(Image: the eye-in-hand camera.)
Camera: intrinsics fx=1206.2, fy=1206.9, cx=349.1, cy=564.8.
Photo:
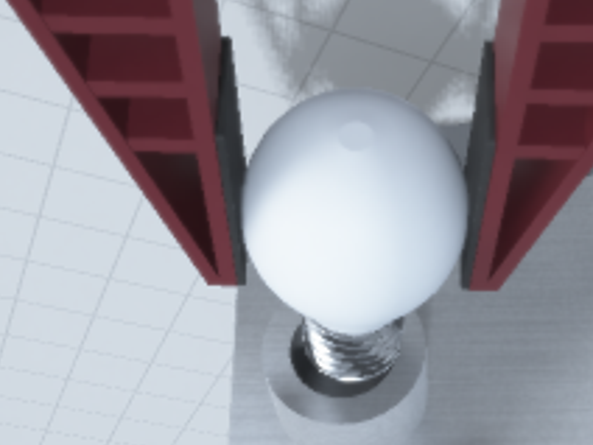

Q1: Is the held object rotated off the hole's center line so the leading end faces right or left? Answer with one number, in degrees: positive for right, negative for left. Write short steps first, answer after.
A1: Leading end at (352, 339)
30 mm back along its center line: (354, 211)
If it were straight, that would be at (331, 213)
The difference has a component of 22.9 px right
At about 8.69 px/mm, that's 22.9 / 8.69 = 2.6 mm
Its back end leans asin(2.6 / 30) = 5° that way, so its leading end points left
Answer: -5
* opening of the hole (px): (343, 349)
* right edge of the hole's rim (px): (396, 339)
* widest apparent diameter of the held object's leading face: 96 px
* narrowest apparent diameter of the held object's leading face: 85 px
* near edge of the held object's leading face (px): (359, 382)
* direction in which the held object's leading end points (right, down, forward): [-0.01, 0.32, 0.95]
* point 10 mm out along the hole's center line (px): (336, 312)
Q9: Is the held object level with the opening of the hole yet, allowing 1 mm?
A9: yes
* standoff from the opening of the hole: 0.7 mm
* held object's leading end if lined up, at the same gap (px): (342, 346)
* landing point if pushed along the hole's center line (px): (352, 342)
